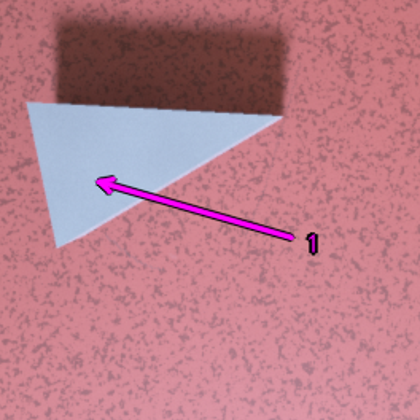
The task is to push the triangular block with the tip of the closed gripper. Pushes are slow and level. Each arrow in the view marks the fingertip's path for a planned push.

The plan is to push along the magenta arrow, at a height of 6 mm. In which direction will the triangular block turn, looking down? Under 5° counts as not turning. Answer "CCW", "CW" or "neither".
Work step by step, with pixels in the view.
The push goes from (291, 237) to (99, 181).
In the view, it goes mostly left.
The center of mass is at (131, 153). Projected to the push's height, it's at (136, 152).
The push's line passes below the center of mass.
Pushing left, below the center of mass, turns it clockwise.
Answer: CW
